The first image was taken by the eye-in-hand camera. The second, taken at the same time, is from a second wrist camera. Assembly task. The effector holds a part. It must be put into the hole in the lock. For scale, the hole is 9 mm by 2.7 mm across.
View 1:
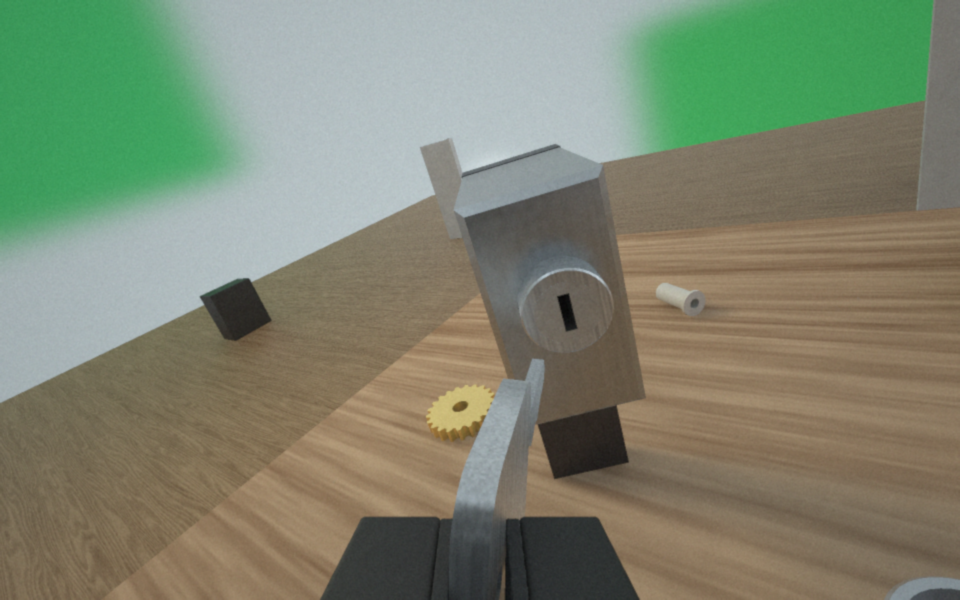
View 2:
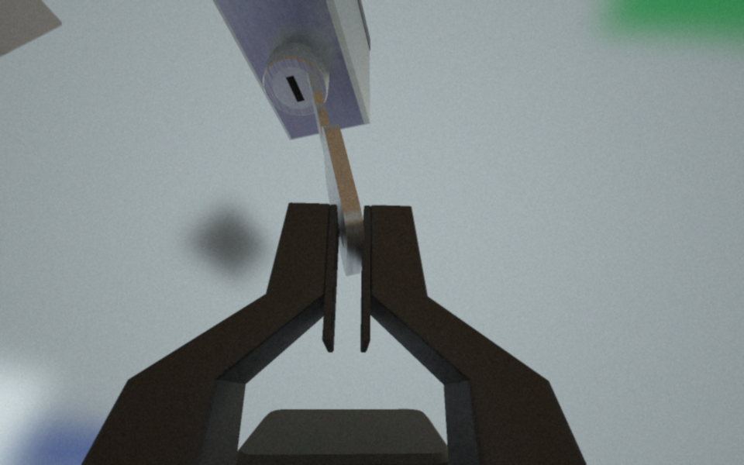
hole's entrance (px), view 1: (567, 312)
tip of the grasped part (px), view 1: (538, 373)
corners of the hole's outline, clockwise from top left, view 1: (556, 296), (569, 292), (577, 328), (565, 331)
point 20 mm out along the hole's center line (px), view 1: (588, 359)
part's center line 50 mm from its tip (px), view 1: (486, 568)
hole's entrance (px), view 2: (295, 89)
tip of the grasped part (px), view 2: (311, 75)
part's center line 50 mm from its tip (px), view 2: (347, 228)
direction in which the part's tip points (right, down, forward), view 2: [-0.23, -0.87, 0.43]
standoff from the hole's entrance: 8 mm
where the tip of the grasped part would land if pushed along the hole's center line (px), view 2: (314, 59)
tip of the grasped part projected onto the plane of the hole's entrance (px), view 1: (534, 353)

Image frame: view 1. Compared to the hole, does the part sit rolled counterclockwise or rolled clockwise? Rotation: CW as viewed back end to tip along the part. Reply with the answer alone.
clockwise

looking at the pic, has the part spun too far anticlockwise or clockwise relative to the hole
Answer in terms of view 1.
clockwise

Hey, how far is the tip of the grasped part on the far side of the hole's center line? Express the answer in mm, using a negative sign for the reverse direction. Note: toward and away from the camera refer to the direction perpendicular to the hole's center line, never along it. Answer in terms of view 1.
7

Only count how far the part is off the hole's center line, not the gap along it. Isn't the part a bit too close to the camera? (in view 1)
No

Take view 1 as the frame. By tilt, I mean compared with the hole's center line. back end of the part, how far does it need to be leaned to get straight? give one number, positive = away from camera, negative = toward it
+12°

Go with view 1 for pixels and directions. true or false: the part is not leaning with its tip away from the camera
false

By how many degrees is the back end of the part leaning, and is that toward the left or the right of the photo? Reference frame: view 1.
10°, toward the left.

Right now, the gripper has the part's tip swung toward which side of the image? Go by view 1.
Right

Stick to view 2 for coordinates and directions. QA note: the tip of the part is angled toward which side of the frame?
Left

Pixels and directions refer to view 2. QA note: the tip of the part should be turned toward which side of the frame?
Right

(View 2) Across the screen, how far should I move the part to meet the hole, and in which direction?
4 mm to the left

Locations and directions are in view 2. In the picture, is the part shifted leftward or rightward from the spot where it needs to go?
It's shifted rightward.

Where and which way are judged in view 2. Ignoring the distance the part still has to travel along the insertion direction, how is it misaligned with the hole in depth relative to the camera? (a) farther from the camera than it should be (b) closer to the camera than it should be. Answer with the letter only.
b

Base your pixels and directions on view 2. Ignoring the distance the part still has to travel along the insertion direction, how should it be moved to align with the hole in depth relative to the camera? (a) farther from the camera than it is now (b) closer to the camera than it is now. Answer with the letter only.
a
